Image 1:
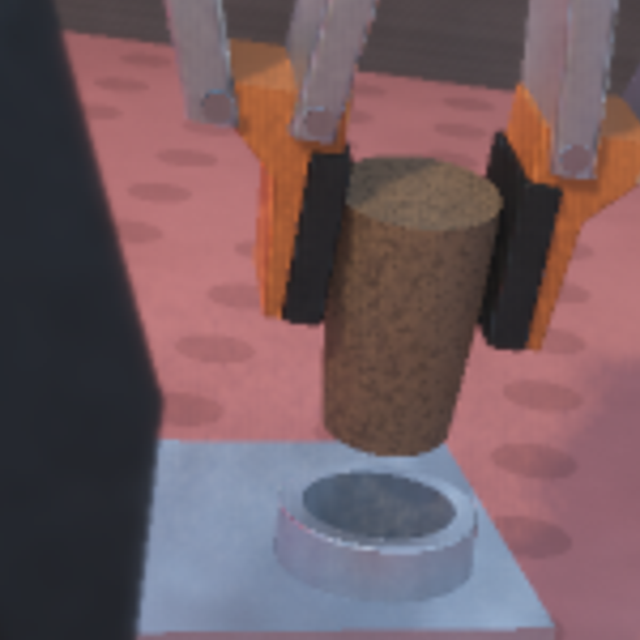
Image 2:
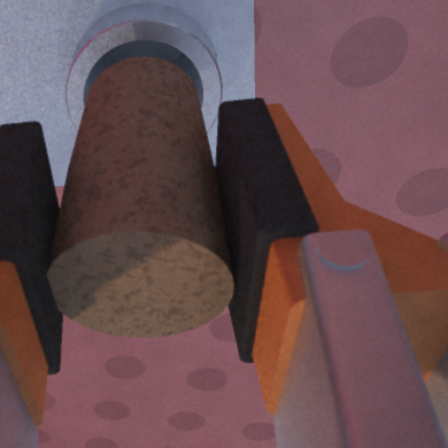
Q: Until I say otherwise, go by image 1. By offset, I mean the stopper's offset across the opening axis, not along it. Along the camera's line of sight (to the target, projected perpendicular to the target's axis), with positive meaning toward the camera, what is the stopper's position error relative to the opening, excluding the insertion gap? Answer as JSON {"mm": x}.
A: {"mm": -5}
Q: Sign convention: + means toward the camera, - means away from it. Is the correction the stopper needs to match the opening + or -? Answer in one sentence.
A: The correction is +.
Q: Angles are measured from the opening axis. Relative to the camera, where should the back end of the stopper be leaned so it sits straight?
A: Away from the camera
